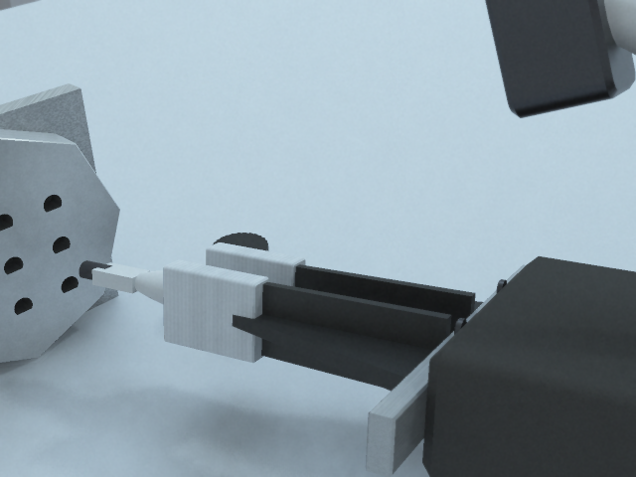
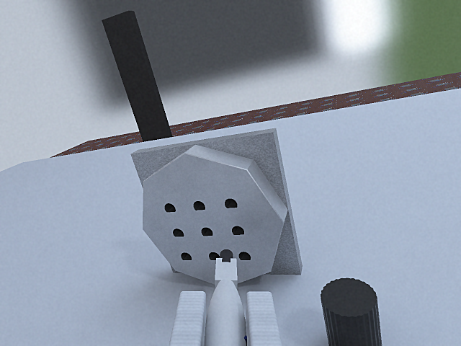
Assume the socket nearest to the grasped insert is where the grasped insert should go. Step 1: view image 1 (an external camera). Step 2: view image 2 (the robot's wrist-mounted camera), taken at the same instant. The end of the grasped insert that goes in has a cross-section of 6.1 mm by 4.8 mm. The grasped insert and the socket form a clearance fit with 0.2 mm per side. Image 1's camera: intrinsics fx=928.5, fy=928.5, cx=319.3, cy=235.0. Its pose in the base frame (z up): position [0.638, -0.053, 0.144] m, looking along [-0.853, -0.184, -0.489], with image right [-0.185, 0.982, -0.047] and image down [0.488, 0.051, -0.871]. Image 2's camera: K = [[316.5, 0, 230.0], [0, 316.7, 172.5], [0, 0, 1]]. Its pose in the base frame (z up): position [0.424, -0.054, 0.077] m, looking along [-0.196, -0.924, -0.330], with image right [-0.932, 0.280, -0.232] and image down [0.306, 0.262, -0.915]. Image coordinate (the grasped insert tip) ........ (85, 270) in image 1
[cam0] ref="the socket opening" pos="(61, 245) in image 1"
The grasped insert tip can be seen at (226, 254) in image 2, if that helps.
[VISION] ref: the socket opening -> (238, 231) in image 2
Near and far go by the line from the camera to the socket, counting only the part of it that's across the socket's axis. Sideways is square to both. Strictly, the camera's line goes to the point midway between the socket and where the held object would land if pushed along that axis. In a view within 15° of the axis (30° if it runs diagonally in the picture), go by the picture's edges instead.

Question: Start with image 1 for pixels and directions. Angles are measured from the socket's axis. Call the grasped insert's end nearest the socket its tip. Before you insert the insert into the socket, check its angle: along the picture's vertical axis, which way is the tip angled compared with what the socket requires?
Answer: Down

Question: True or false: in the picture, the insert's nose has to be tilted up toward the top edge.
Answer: True

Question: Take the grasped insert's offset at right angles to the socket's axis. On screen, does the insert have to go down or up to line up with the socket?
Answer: Up

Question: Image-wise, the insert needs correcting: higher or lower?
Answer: Higher

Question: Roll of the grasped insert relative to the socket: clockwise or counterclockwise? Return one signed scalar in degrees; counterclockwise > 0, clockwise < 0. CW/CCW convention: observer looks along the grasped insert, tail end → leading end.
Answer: -14

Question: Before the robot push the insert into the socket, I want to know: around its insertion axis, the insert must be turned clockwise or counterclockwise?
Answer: Counterclockwise

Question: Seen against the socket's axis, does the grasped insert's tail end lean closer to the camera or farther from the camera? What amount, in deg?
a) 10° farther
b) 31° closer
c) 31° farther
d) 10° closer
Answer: a

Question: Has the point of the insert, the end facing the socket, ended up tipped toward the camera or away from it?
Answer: Toward the camera
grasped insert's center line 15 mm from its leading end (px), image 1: (123, 278)
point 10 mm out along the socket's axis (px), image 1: (78, 256)
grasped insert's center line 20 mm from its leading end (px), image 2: (226, 282)
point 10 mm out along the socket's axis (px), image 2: (232, 243)
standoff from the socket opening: 15.9 mm
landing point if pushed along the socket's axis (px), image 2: (236, 235)
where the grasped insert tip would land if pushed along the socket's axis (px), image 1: (58, 253)

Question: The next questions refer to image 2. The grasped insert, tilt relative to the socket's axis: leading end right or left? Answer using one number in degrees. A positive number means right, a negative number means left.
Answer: -14

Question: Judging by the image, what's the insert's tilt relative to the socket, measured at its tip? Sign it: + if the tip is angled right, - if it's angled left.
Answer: -14°
